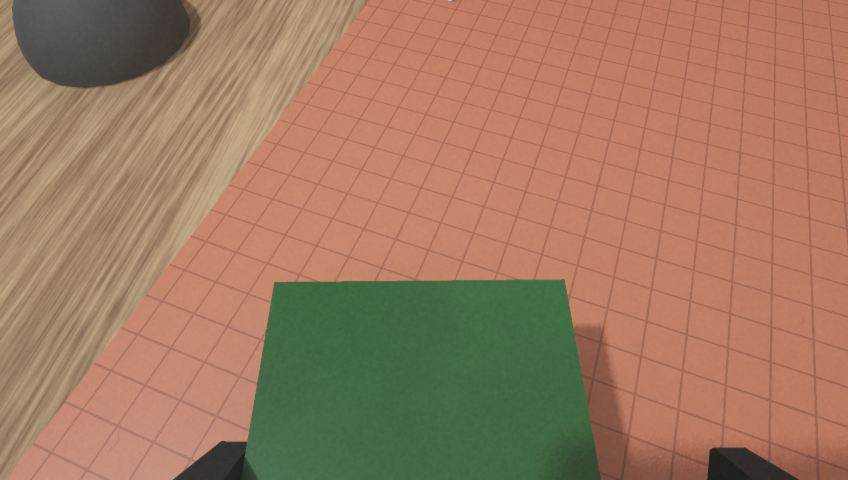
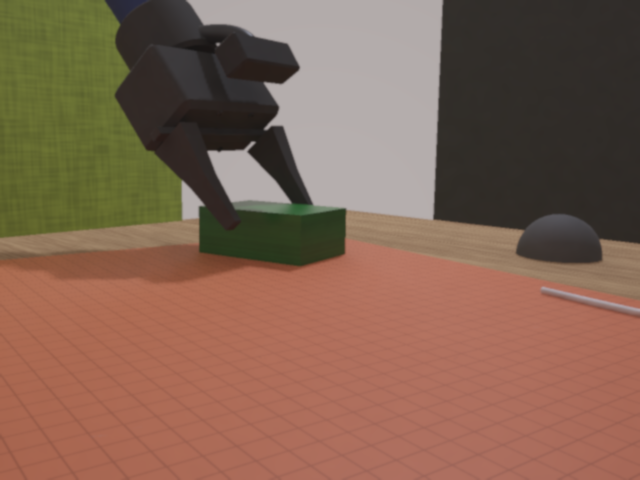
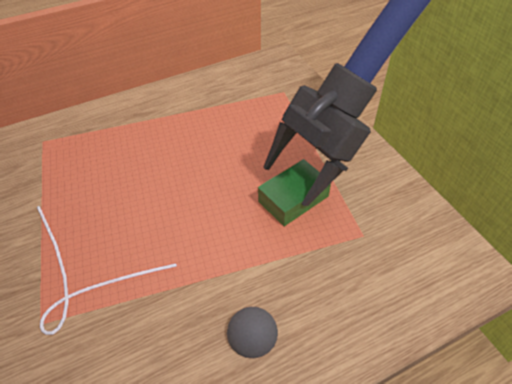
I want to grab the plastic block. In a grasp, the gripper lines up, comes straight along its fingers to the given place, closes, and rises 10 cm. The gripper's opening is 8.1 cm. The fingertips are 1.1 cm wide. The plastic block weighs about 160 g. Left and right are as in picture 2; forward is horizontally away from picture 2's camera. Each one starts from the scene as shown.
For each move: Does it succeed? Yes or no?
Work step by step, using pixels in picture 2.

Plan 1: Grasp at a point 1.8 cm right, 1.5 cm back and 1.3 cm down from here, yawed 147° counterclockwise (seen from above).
Open fingertips: (242, 245) and (353, 239)
Their height above the table: 1.3 cm
Way in: clear.
The fingers overlap it by 2.7 cm from their tips.
They meet a corner or a slope.
That's too steep for friction to hold.
Answer: No

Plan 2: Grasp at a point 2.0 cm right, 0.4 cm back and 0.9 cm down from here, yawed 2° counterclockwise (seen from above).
Open fingertips: (269, 242) and (333, 228)
Their height above the table: 1.7 cm
Way in: clear.
The fingers overlap it by 2.7 cm from their tips.
Width at the pads: 5.8 cm
Once gripped, the pads press on it head-on.
Weight: about 160 g
Center of mass: (272, 230)
The pads can hold that.
Answer: Yes

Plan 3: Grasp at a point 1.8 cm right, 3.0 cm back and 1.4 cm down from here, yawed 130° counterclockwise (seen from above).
Open fingertips: (237, 247) and (360, 246)
Their height above the table: 1.2 cm
Way in: clear.
The fingers overlap it by 1.1 cm from their tips.
They meet a corner or a slope.
That's too steep for friction to hold.
Answer: No

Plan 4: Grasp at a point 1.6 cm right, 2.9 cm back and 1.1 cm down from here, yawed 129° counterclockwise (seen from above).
Open fingertips: (234, 242) and (358, 242)
Their height above the table: 1.5 cm
Way in: clear.
The fingers overlap it by 1.1 cm from their tips.
They meet a corner or a slope.
That's too steep for friction to hold.
Answer: No

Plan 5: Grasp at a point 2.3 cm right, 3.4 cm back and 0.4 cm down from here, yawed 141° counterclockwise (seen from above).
Open fingertips: (245, 235) and (365, 232)
Their height above the table: 2.2 cm
Way in: clear.
The fingers overlap it by 0.3 cm from their tips.
They meet a corner or a slope.
That's too steep for friction to hold.
Answer: No
